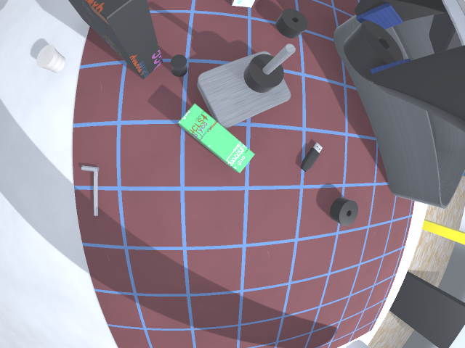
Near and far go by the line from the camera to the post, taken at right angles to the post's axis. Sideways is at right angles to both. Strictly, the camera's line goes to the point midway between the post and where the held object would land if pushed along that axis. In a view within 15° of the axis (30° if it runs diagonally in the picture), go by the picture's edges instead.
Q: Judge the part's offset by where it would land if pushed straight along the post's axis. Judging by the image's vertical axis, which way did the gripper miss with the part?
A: Down
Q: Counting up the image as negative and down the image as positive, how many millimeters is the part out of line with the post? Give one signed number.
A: +26 mm
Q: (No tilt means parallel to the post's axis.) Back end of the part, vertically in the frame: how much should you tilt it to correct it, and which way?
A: 12°, down
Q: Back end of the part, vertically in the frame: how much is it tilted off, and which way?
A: 12°, up
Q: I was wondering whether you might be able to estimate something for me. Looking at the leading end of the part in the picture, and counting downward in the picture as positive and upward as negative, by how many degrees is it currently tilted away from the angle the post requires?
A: +12°
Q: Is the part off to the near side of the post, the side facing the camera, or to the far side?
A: far
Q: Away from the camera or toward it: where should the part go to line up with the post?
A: Toward it
